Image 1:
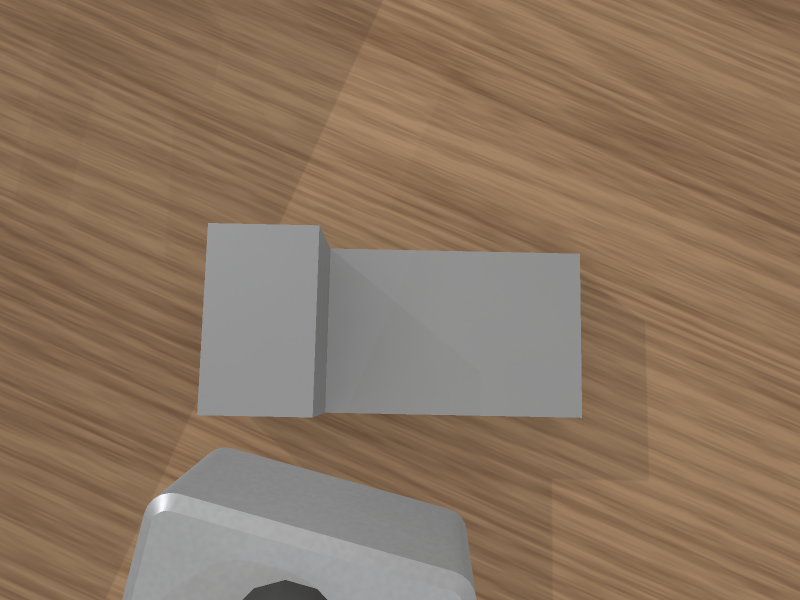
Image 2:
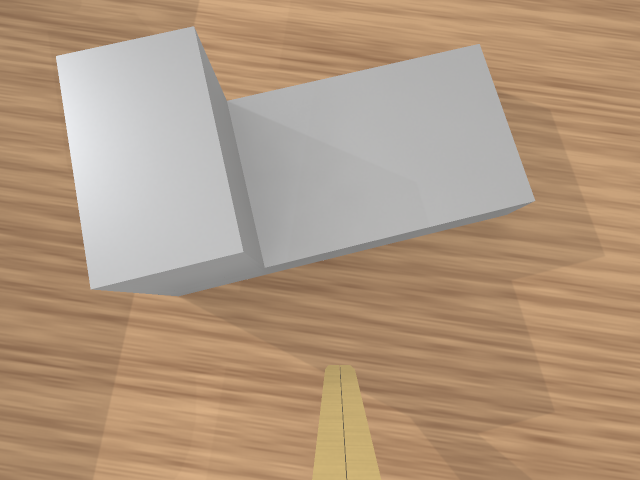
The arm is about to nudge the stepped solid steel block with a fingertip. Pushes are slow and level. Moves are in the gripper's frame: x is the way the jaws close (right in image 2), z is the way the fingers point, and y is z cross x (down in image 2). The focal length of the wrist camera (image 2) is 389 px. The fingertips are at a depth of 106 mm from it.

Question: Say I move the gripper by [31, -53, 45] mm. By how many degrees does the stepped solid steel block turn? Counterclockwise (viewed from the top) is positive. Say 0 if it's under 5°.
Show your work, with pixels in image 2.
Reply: The push goes from [339, 369] to [443, 132].
In image 2, it goes mostly up.
The center of mass is at [282, 172].
The push's line passes right of the center of mass.
Pushing up, right of the center of mass, turns it counterclockwise.
Answer: 24

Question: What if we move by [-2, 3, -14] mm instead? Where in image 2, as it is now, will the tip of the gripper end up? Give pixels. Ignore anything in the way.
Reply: [332, 424]
